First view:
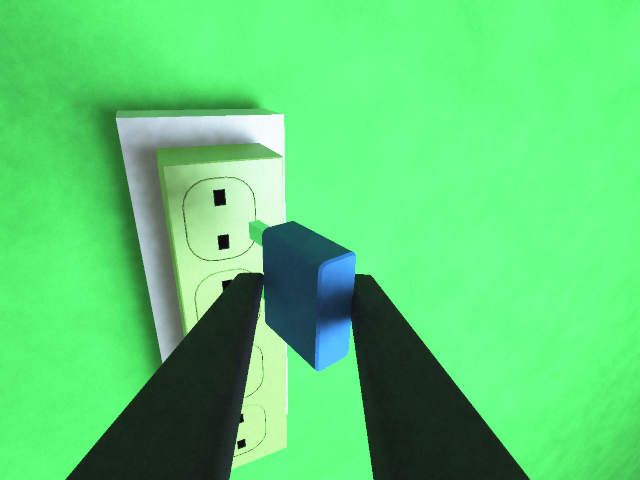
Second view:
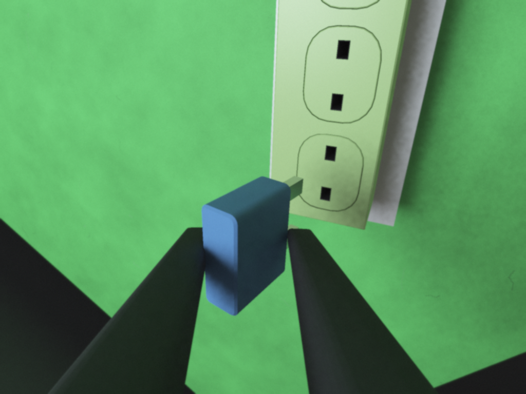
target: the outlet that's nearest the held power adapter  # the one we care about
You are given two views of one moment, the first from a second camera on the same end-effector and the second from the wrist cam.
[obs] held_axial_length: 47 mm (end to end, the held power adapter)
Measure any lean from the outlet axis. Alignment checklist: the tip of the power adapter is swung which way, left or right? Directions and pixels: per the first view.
left
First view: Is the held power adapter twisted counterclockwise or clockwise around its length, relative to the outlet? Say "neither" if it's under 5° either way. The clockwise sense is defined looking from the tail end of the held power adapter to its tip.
neither
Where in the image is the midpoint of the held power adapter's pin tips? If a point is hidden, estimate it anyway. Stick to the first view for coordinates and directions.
(254,255)
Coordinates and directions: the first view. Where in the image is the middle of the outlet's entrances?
(221,220)
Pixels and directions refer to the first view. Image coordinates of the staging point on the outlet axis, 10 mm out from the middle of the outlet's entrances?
(226,228)
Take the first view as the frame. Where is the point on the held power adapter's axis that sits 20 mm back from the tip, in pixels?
(284,277)
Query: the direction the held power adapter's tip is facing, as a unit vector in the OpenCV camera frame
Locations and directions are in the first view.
[-0.63, -0.34, 0.70]
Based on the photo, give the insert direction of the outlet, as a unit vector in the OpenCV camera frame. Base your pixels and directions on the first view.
[-0.43, -0.38, 0.82]
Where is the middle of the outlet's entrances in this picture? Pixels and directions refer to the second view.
(328,174)
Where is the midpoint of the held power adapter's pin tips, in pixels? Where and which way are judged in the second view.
(296,208)
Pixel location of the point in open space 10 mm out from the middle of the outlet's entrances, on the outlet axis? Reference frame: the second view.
(323,181)
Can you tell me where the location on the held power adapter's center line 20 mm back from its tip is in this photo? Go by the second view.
(268,228)
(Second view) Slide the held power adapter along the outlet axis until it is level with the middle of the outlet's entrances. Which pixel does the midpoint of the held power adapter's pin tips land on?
(321,173)
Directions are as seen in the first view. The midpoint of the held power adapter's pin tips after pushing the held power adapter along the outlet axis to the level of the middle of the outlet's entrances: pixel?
(229,219)
